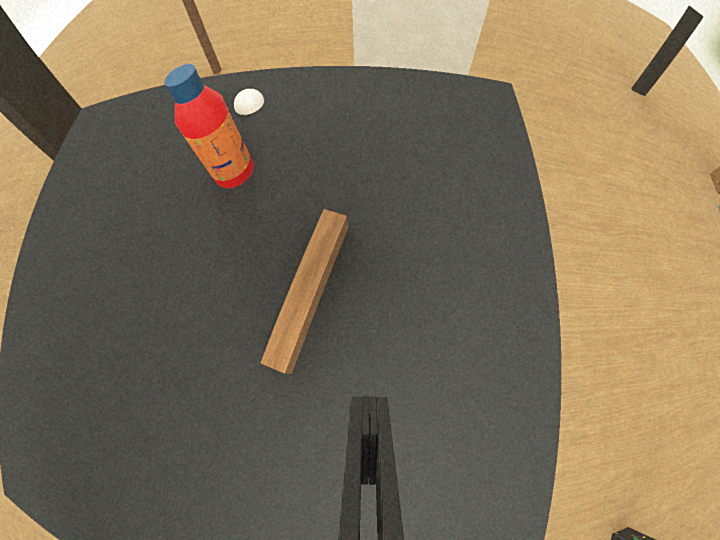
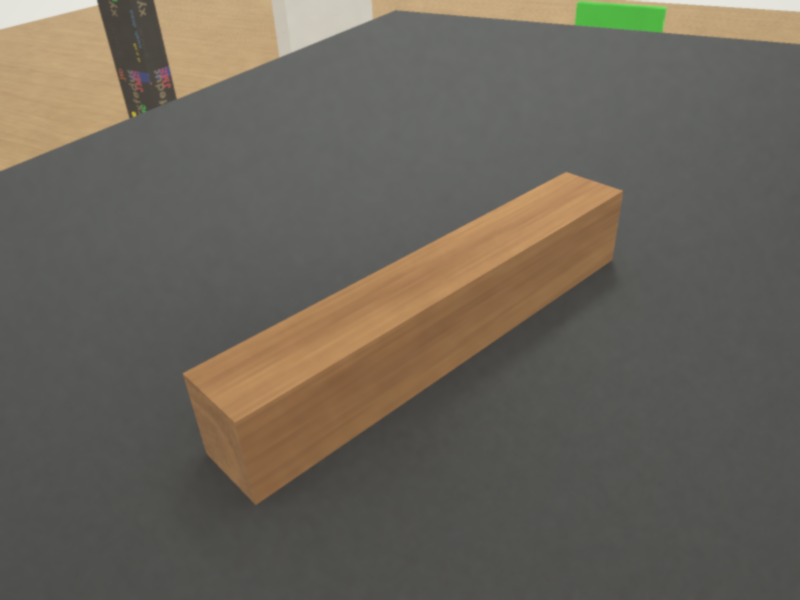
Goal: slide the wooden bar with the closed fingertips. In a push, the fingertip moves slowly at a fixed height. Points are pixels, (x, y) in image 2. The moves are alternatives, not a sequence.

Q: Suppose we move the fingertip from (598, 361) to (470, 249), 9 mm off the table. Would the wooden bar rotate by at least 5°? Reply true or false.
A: true

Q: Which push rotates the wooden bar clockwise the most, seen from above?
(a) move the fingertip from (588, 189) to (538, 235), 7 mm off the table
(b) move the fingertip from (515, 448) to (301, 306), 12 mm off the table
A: (b)

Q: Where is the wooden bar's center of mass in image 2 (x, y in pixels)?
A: (442, 304)

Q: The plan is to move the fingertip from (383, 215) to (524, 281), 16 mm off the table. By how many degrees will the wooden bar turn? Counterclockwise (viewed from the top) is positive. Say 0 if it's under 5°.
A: -23

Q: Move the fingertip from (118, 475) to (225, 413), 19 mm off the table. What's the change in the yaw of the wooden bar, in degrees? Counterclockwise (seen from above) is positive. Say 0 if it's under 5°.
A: 0

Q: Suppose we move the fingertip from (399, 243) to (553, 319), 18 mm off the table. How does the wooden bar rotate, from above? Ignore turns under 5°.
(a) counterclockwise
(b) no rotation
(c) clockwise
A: c
